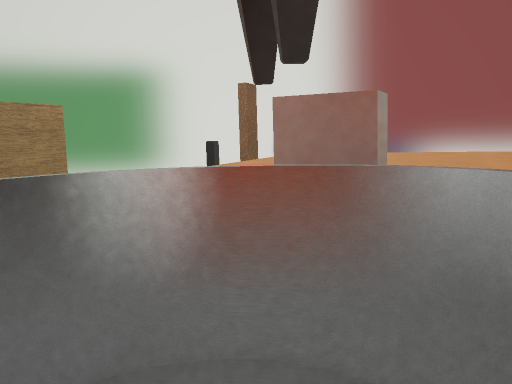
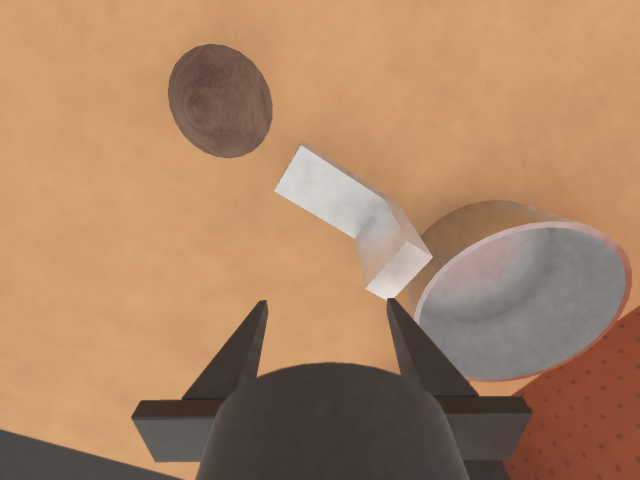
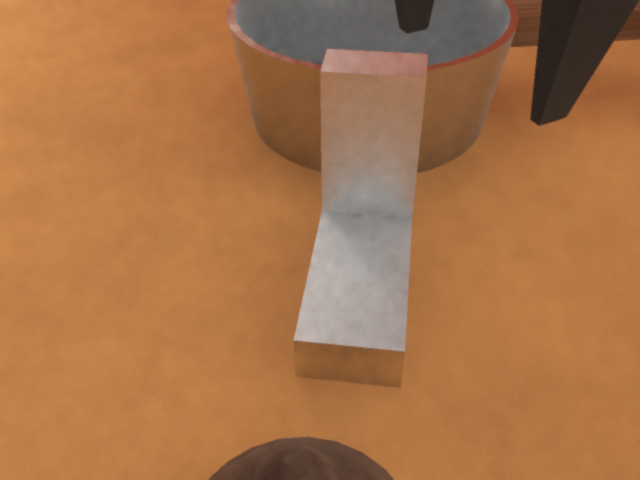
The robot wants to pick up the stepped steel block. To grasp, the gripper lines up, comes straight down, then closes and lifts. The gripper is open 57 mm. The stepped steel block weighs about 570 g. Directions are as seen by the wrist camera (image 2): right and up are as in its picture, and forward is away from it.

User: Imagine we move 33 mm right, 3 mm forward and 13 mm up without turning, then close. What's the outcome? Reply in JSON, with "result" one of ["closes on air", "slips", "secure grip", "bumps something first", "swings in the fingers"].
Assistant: {"result": "closes on air"}

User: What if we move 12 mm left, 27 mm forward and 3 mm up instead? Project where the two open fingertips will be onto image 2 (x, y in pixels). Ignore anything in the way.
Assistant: (254, 290) and (354, 288)

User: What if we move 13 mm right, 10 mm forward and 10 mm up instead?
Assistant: (296, 282) and (408, 280)
